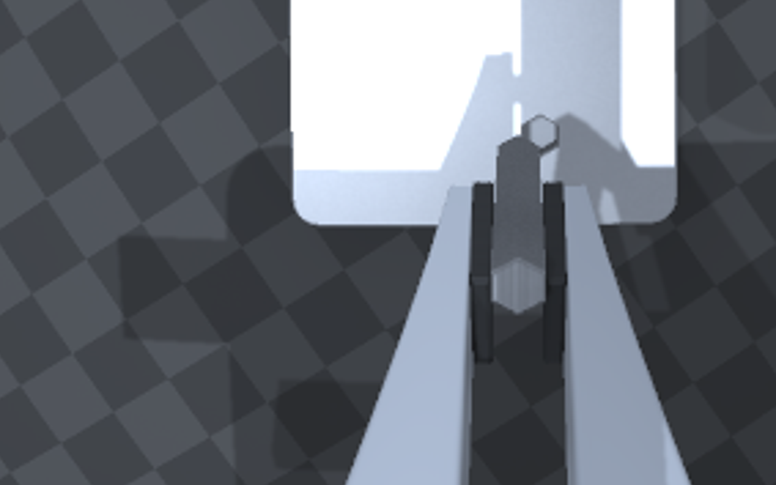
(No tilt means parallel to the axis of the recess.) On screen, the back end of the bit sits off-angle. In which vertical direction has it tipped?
Down

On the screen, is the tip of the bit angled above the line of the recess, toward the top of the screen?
Yes

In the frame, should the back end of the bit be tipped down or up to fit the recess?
up

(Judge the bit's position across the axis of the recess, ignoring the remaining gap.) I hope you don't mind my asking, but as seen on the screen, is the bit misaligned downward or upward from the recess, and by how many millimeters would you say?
Upward, 1.7 mm

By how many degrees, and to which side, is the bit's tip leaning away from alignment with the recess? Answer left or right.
2 degrees, right

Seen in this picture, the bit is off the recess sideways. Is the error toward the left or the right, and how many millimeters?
Toward the left, 4.6 mm

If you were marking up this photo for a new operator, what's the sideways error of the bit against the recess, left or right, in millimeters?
Left, 4.6 mm

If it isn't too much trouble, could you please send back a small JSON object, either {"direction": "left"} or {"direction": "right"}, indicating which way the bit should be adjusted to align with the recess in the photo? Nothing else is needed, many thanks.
{"direction": "right"}
